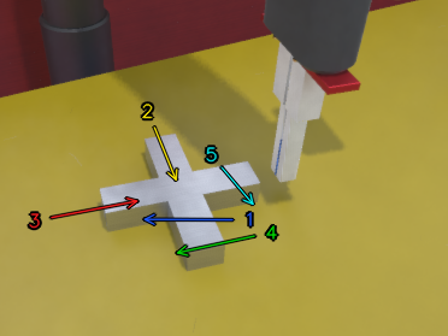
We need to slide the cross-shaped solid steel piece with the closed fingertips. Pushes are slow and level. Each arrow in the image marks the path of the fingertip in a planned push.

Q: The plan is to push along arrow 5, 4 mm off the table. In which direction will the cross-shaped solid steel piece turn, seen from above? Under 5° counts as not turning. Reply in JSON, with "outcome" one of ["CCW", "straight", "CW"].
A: {"outcome": "CW"}
